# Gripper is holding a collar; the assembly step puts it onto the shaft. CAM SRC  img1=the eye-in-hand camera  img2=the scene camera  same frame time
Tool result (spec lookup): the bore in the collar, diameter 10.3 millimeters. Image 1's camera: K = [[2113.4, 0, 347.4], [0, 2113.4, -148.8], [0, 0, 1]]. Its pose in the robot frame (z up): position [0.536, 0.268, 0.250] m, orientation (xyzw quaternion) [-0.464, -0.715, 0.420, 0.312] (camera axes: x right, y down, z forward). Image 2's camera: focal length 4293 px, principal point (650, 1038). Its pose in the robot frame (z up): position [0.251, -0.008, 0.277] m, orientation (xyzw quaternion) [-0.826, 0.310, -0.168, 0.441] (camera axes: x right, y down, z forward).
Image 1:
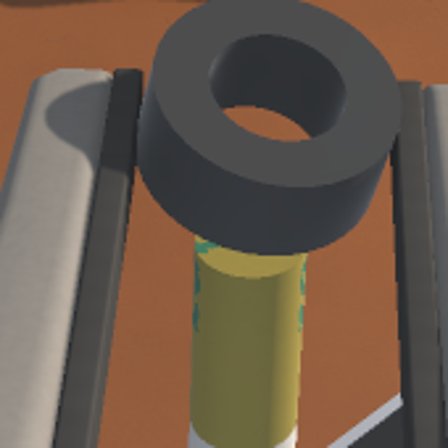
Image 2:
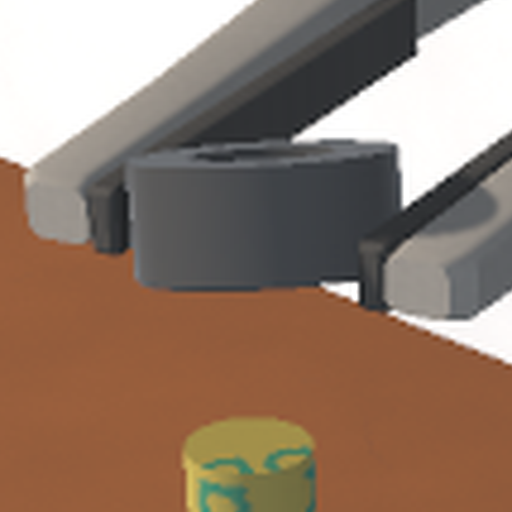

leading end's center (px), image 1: (255, 158)
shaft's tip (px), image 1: (250, 242)
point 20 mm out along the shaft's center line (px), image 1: (260, 29)
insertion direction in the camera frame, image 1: [-0.06, 0.89, 0.45]
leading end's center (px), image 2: (271, 274)
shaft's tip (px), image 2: (249, 445)
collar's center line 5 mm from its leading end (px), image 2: (266, 201)
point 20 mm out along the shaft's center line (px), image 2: (234, 175)
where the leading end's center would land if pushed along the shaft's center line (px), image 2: (278, 421)
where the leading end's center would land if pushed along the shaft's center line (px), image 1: (250, 275)
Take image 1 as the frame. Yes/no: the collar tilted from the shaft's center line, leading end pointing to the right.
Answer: no
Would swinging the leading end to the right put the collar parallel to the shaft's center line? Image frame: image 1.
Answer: yes
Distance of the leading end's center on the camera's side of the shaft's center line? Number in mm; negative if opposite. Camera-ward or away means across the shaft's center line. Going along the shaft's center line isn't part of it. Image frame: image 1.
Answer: +4
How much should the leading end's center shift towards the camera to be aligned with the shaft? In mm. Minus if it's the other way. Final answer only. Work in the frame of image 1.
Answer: -4
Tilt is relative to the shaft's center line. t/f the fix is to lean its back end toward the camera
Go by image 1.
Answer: false
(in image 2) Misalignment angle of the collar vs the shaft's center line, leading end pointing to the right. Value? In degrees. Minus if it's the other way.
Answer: +1
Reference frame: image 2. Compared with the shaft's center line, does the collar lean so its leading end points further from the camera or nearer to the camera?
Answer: nearer
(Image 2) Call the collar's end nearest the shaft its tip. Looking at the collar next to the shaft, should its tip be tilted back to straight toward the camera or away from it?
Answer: Its tip should be tilted back away from the camera.
